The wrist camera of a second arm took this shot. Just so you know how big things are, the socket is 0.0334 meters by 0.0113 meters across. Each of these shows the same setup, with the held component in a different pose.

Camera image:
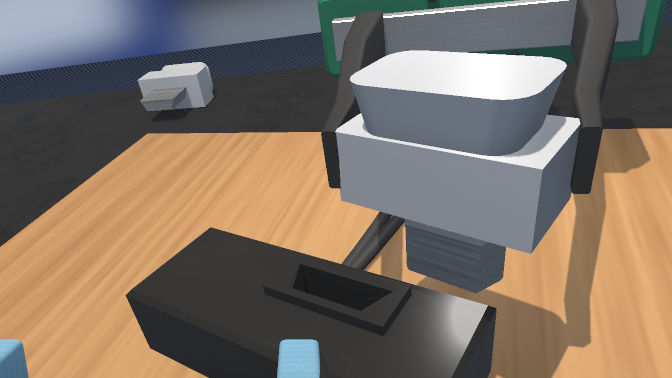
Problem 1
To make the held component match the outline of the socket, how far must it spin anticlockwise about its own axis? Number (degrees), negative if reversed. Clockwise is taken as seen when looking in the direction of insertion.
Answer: 6

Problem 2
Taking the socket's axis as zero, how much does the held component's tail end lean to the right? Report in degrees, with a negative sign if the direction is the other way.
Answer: 0
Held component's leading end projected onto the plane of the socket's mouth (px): (447, 273)

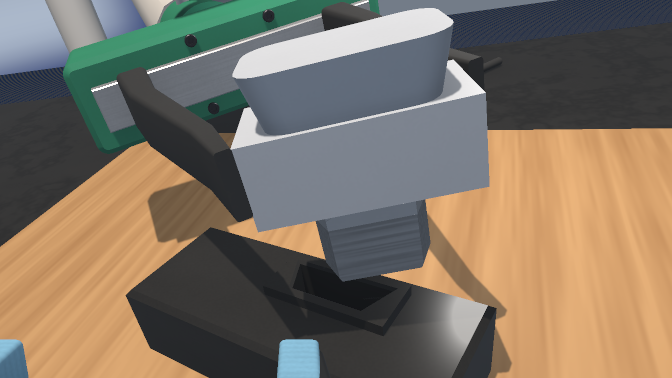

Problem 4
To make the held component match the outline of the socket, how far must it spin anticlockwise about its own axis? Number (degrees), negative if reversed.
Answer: -34

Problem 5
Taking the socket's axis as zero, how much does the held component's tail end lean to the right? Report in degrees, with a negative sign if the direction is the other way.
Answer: -5
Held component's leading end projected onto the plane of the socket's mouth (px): (382, 299)

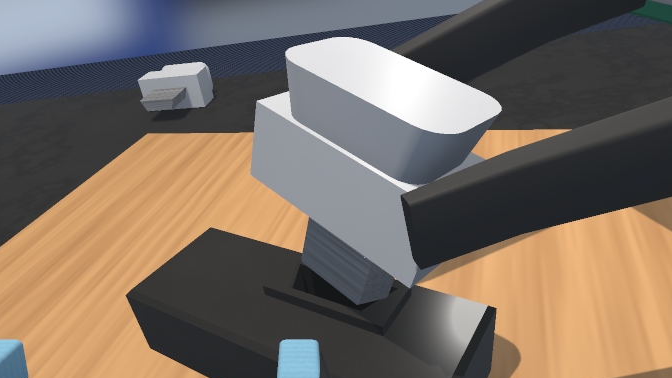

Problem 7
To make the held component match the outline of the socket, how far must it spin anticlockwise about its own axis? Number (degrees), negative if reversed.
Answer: 11

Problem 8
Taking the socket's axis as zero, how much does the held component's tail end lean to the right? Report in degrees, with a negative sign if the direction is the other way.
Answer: 16
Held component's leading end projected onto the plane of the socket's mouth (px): (340, 293)

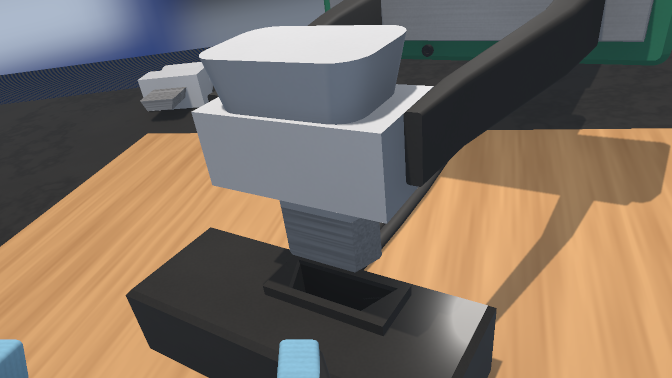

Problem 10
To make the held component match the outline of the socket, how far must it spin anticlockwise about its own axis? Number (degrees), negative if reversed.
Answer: 0

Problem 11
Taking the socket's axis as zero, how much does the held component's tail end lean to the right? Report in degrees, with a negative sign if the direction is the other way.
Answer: 0
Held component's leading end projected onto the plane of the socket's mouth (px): (334, 285)

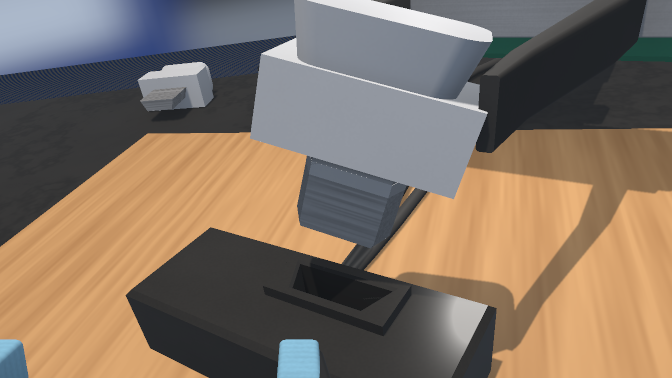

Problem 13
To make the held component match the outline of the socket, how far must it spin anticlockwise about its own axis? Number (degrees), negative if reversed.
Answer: -16

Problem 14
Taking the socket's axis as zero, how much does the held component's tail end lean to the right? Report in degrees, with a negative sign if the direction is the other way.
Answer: 19
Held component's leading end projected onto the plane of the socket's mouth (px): (343, 272)
